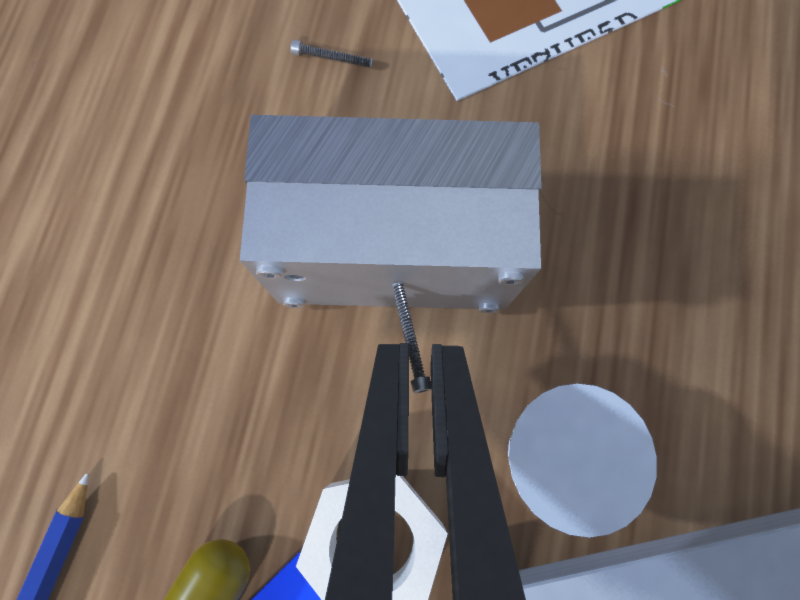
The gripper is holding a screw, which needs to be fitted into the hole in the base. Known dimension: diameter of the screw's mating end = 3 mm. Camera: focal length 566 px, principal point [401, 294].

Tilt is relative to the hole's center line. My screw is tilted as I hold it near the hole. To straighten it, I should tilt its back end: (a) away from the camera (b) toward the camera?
a

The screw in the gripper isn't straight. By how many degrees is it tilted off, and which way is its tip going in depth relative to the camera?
6°, tip away from the camera

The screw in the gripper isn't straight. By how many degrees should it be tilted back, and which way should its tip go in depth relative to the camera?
6°, tip toward the camera

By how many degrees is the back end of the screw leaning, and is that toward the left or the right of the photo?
14°, toward the right.

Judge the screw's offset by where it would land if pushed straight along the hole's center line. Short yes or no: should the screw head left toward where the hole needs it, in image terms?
Yes
